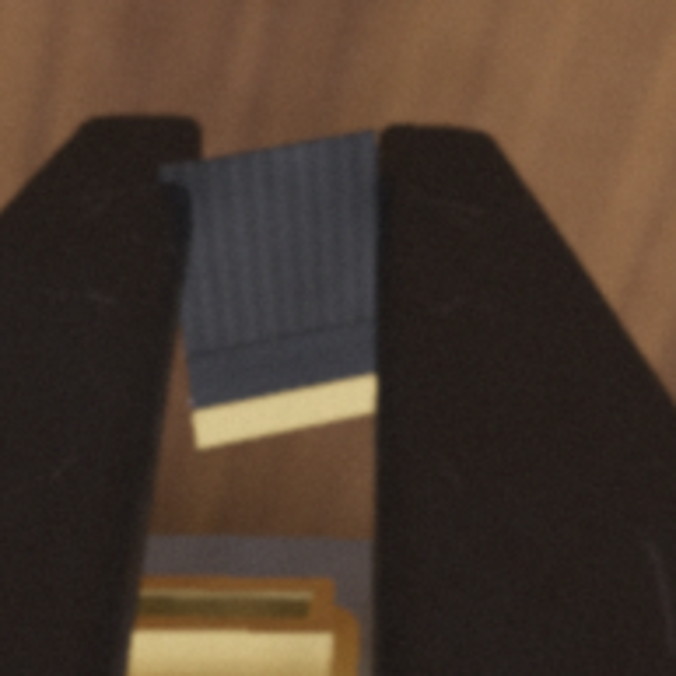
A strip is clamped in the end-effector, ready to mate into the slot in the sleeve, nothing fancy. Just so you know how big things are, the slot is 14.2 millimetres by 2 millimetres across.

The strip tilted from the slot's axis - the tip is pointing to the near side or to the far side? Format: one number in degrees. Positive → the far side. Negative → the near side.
13
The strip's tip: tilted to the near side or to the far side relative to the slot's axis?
Far side
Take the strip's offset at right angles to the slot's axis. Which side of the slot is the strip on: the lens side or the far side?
the lens side
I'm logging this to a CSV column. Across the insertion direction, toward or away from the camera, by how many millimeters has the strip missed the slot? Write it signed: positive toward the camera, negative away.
1.1
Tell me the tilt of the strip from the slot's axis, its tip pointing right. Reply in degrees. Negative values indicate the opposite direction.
3
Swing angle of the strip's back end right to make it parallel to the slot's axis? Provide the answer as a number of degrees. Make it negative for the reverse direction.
3
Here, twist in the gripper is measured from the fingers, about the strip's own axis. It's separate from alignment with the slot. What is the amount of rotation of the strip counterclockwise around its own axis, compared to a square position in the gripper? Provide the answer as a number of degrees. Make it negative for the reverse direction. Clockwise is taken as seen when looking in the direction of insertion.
14
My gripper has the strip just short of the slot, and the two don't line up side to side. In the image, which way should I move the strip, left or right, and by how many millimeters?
Left, 5.5 mm
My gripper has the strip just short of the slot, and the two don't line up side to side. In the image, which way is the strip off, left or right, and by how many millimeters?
Right, 5.5 mm
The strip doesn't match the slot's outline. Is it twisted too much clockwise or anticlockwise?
anticlockwise
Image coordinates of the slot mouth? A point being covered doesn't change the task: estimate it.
[213, 604]
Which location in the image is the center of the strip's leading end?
[290, 424]
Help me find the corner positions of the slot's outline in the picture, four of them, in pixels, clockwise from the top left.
[118, 592], [309, 595], [309, 615], [115, 613]
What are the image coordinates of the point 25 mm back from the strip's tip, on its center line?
[270, 175]
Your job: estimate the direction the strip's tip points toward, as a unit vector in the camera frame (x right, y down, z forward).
[-0.04, 0.66, 0.75]
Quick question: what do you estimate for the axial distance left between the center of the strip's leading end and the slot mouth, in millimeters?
18.6 mm
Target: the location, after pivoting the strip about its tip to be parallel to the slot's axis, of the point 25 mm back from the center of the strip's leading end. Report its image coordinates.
[293, 116]
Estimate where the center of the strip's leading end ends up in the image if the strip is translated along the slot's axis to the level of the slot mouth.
[288, 612]
